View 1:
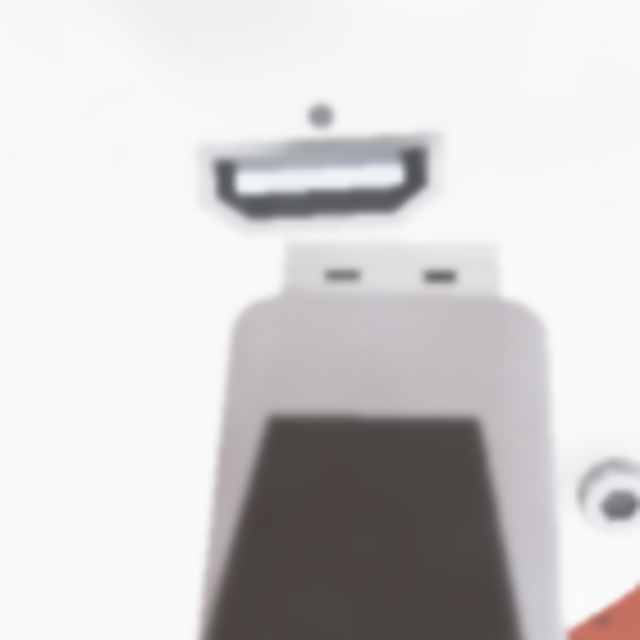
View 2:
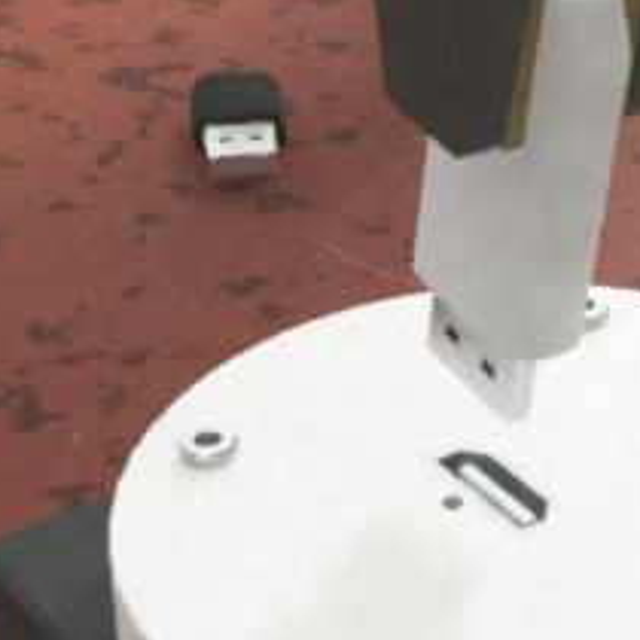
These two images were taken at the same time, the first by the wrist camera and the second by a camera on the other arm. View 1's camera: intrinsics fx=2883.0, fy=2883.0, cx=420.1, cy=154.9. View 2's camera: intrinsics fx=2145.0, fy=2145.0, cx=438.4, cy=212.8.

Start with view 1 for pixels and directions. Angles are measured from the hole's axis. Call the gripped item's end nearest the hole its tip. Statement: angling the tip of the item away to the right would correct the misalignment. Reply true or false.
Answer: false

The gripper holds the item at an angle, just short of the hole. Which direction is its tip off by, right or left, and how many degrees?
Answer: Right, 7.8 degrees

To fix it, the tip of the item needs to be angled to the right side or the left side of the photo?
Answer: It needs to be angled to the left side.

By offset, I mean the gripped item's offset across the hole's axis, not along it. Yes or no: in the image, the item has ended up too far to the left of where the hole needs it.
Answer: No

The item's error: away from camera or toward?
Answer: Away from the camera.

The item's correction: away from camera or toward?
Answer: Toward the camera.
